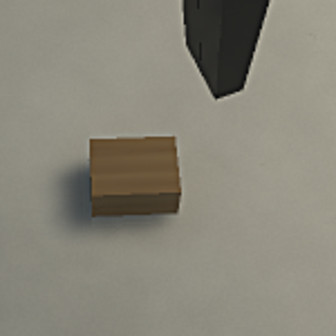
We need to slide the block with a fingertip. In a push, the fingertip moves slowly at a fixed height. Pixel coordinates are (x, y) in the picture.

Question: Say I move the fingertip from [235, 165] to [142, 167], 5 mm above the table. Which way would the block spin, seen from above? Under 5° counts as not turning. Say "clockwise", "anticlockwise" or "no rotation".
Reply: anticlockwise
